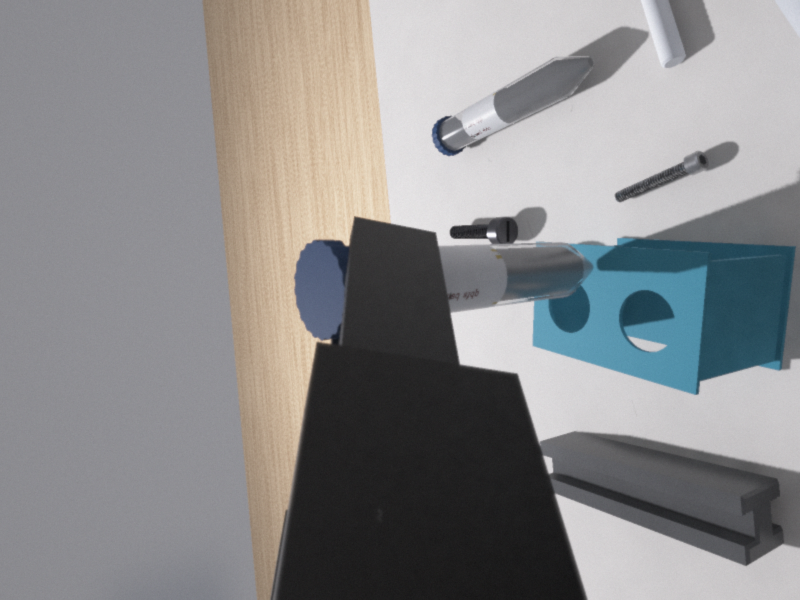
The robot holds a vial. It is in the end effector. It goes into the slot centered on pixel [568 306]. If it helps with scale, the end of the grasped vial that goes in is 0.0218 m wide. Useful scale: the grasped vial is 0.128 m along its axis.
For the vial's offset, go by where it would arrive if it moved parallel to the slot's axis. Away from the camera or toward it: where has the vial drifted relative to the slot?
Toward it
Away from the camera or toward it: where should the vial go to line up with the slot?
Away from it
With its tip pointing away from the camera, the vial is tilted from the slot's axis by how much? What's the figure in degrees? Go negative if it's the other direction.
8.5
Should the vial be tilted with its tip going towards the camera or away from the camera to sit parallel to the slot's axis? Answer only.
towards
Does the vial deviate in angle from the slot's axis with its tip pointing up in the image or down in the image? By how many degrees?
up, 0.6°
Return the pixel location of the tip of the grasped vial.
(587, 267)
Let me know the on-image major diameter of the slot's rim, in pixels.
54 px
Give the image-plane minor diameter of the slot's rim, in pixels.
41 px
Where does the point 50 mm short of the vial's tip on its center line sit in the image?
(508, 274)
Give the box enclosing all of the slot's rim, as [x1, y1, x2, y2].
[548, 279, 589, 332]
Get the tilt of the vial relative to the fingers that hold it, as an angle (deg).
57.8°
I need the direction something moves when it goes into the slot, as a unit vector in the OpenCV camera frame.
[0.87, -0.09, 0.49]
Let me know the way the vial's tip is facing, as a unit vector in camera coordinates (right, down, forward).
[0.78, -0.09, 0.61]
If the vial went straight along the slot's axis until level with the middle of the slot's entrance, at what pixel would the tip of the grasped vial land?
(592, 267)
